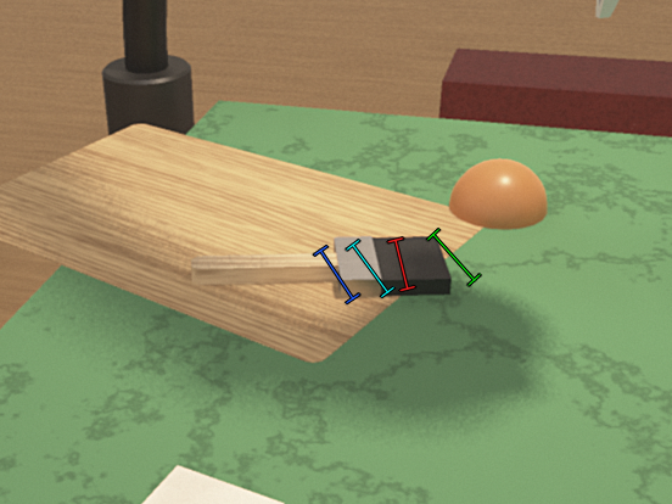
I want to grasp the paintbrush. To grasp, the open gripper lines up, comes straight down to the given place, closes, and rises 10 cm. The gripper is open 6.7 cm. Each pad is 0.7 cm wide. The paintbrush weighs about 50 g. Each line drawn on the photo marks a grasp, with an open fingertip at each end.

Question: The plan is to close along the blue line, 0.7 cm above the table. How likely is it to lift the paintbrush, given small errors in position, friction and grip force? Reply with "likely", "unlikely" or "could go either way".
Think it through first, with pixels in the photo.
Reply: Open fingertips: (320, 250) and (352, 298)
Way in: clear.
The fingers overlap it by 0.6 cm from their tips.
Width at the pads: 4.1 cm
Once gripped, the pads press on it about 15° from head-on.
Weight: about 50 g
Center of mass: (346, 266), 1.4 cm horizontally from the middle of where it's gripped
The pads can hold that.
Answer: likely
